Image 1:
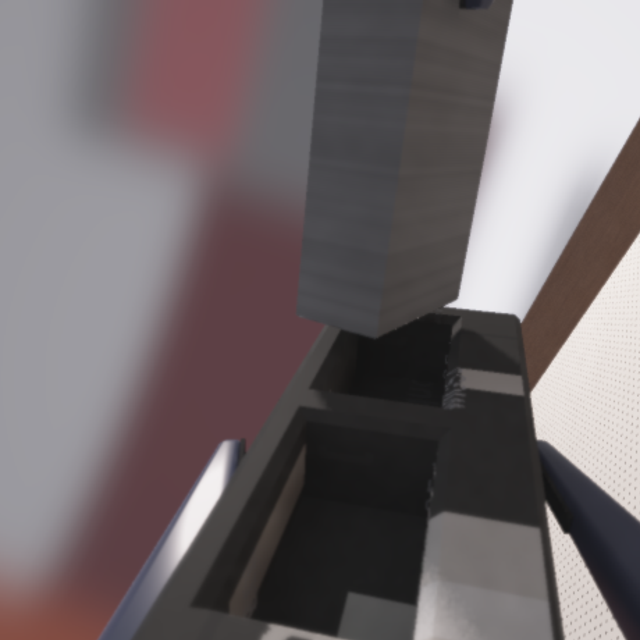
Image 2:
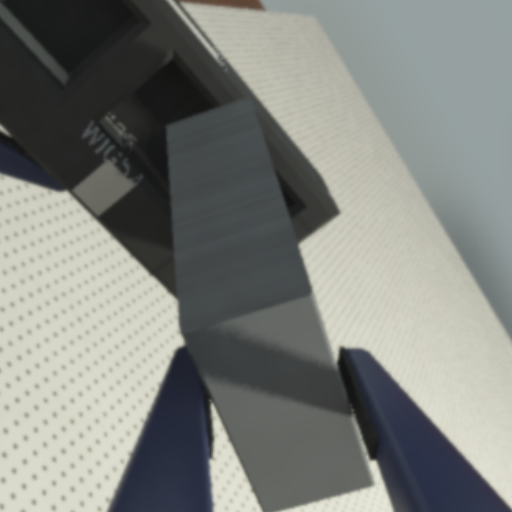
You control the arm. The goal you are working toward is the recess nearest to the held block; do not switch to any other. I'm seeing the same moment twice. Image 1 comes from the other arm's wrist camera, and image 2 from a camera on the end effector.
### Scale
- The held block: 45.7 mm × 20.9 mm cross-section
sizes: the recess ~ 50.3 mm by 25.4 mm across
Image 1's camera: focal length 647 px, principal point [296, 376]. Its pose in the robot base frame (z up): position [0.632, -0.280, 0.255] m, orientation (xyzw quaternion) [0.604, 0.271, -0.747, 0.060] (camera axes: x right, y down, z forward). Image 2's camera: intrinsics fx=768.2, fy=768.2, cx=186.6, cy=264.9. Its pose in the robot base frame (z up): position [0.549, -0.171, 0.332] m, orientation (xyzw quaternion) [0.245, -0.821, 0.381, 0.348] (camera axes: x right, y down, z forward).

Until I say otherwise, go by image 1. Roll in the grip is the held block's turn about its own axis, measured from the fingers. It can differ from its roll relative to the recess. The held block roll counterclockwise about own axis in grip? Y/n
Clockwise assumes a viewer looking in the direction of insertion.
Yes
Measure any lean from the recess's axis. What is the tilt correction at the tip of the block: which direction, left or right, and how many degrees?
Right, 3°
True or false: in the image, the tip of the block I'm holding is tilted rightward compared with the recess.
False
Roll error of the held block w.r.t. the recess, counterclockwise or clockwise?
Clockwise
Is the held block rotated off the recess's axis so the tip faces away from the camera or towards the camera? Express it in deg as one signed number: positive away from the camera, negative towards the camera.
-4
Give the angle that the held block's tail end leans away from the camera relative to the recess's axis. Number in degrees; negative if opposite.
4
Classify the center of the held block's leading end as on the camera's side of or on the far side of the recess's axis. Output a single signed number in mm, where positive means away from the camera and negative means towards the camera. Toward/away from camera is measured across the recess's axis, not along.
9.3
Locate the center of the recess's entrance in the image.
[395, 347]
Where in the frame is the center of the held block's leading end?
[383, 308]
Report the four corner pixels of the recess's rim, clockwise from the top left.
[360, 307], [454, 317], [443, 403], [319, 386]
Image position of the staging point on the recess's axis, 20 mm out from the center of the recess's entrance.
[403, 266]
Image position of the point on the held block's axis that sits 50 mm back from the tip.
[413, 87]
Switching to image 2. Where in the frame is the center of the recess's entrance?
[198, 168]
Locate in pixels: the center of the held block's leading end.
[236, 191]
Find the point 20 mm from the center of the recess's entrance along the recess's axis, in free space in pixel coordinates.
[202, 199]
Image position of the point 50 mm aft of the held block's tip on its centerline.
[262, 309]
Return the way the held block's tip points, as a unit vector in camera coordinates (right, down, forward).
[-0.05, -0.54, 0.84]
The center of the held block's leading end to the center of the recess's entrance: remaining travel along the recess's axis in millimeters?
6.4 mm
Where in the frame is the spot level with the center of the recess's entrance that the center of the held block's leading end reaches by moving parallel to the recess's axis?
[234, 181]
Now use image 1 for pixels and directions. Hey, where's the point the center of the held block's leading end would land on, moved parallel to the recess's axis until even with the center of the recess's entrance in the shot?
[380, 332]
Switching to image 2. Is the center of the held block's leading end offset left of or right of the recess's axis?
Right
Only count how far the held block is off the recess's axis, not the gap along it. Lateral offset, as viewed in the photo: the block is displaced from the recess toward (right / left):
Right
